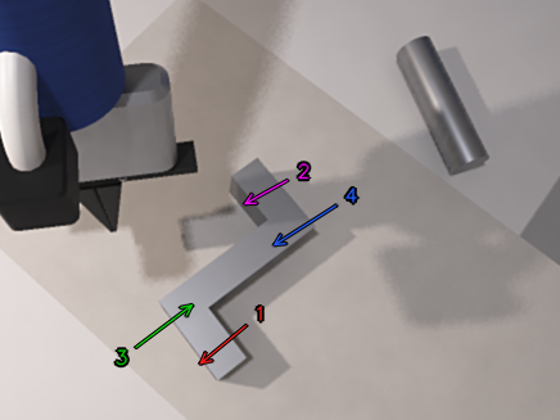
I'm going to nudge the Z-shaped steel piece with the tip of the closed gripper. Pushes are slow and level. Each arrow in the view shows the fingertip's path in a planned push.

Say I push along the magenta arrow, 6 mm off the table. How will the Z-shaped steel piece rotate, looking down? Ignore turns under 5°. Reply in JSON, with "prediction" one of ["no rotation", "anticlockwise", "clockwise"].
{"prediction": "anticlockwise"}
